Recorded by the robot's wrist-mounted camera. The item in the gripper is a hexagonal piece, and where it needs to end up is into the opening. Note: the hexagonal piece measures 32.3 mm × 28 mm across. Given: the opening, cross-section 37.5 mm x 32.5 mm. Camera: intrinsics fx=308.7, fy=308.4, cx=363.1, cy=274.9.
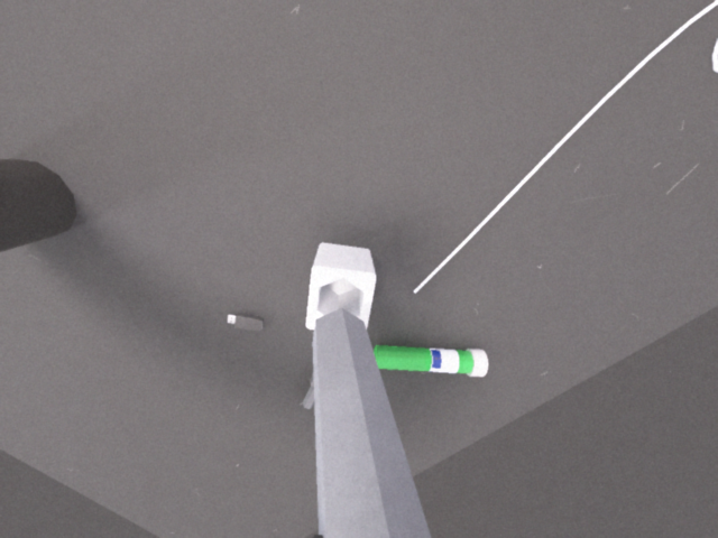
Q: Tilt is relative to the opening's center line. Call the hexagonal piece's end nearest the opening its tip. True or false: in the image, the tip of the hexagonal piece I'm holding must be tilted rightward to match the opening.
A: True
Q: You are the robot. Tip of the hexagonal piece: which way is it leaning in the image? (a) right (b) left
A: b
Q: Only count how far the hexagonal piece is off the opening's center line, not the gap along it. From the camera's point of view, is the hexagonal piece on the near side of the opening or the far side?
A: The near side.
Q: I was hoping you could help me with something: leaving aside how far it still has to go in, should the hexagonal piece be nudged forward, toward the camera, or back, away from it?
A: back
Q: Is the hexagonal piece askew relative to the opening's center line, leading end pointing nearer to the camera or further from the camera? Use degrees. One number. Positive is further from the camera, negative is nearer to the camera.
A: -3
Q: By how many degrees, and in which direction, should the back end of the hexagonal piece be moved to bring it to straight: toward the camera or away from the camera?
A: 3°, toward the camera
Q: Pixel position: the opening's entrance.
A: [340, 302]
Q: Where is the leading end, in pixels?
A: [338, 331]
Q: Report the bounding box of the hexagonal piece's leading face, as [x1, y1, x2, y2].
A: [312, 309, 363, 353]
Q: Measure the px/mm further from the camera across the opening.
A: 1.2
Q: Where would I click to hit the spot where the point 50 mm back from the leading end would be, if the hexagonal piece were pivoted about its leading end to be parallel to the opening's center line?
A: [335, 394]
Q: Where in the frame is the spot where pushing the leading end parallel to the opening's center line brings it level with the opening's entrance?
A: [339, 297]
